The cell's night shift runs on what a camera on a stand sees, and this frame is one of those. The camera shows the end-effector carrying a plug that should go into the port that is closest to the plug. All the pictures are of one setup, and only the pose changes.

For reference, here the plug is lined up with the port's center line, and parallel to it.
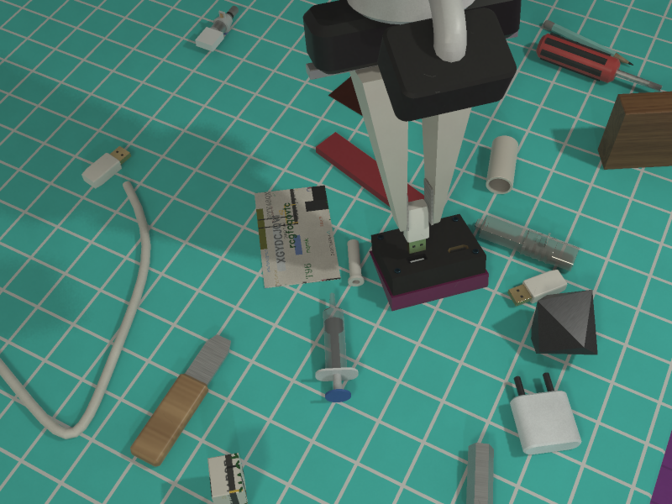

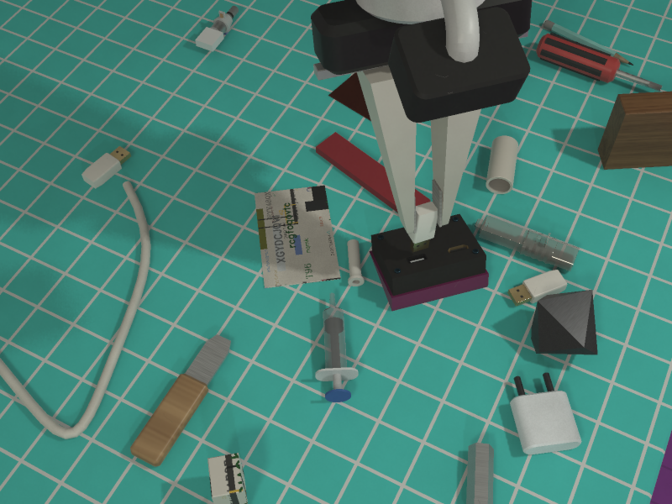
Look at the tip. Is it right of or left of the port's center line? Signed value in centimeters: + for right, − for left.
0.17
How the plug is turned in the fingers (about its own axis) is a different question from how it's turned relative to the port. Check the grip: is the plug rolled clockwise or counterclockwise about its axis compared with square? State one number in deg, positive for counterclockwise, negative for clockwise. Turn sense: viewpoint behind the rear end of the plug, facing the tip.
7
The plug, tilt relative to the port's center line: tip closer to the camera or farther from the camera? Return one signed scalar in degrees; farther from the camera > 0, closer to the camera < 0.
9
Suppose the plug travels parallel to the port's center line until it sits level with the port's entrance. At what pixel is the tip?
[419, 259]
